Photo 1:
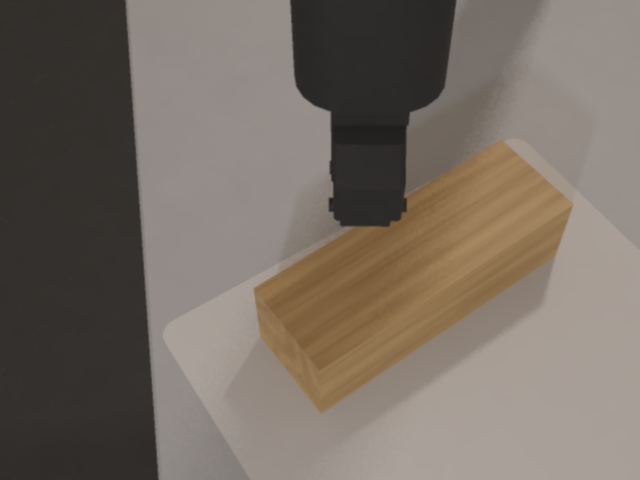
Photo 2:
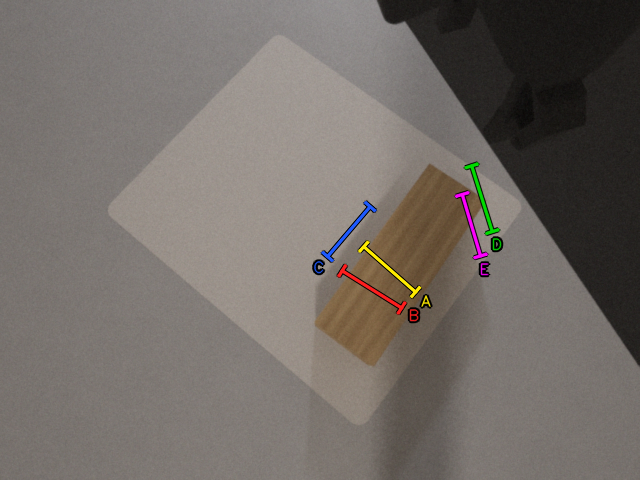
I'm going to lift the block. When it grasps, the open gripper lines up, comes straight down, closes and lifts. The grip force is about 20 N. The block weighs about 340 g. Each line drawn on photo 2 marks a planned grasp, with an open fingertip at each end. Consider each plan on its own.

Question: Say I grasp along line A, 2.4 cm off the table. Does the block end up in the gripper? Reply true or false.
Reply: false

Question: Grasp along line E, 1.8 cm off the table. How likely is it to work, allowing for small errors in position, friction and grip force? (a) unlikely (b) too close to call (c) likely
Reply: a
